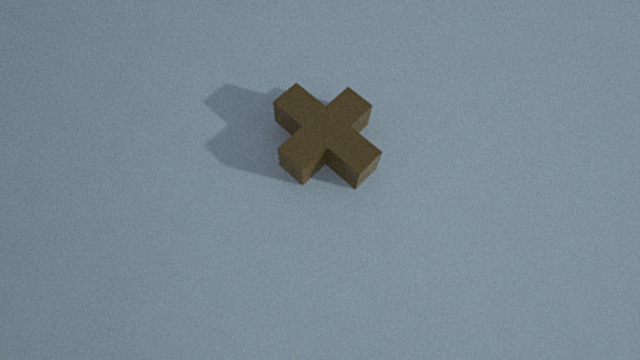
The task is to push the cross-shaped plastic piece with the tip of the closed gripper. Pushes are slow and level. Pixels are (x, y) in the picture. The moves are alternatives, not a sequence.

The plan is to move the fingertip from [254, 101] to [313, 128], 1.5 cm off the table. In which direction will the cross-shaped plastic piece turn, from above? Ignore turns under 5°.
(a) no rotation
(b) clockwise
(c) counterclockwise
a

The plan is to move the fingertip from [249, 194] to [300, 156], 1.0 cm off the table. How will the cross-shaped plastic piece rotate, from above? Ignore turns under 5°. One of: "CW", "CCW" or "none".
none

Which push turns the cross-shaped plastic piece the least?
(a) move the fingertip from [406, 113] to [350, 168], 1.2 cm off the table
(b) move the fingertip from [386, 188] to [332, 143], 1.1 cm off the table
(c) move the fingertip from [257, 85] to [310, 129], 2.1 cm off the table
(b)

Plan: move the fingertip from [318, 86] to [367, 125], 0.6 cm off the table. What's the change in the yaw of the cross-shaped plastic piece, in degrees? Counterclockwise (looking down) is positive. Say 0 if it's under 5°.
-38

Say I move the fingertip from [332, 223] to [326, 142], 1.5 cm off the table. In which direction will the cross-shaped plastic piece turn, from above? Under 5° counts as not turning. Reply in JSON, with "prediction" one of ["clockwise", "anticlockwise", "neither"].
{"prediction": "neither"}
